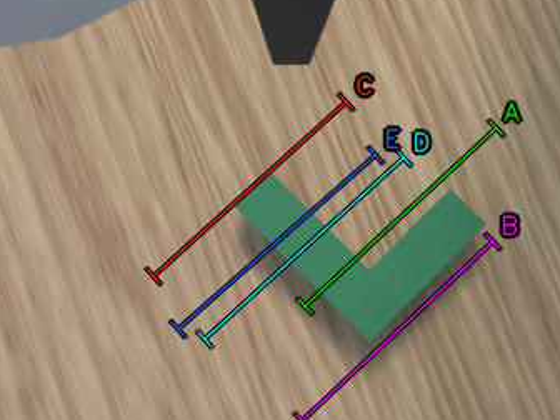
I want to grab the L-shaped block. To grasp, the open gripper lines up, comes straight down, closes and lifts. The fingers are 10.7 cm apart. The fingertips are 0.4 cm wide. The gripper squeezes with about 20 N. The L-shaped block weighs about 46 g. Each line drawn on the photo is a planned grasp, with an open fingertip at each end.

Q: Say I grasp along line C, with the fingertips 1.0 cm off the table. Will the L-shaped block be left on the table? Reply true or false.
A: true
